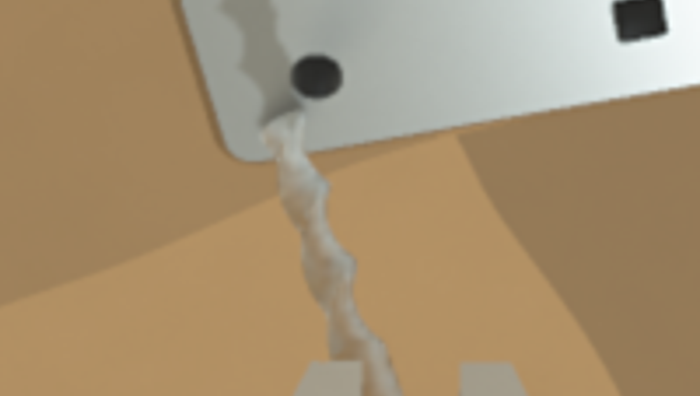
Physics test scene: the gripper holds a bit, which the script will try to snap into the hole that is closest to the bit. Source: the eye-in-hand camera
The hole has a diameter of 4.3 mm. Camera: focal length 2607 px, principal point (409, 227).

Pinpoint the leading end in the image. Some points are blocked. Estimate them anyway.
(283, 125)
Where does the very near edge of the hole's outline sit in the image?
(318, 53)
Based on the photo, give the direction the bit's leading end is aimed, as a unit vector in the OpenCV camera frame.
[-0.22, -0.57, 0.79]
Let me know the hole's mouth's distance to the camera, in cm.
20.7 cm
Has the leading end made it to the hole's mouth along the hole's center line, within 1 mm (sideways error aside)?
Yes
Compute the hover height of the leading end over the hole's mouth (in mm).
0.6 mm
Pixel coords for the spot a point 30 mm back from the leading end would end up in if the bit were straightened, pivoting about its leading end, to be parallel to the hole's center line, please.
(264, 363)
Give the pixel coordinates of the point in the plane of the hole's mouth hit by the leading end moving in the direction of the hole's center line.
(283, 121)
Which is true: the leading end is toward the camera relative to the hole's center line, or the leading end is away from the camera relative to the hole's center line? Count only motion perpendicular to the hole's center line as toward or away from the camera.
Away
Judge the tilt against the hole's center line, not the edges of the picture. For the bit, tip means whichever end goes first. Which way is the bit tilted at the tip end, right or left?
Left
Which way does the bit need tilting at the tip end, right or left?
Right
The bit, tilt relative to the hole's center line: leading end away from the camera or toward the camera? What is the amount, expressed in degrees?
Away, 1.5°
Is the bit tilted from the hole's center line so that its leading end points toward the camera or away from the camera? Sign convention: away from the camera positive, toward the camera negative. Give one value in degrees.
1.5
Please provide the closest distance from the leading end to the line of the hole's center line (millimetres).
5.0 mm
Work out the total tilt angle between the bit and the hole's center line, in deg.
12.8°
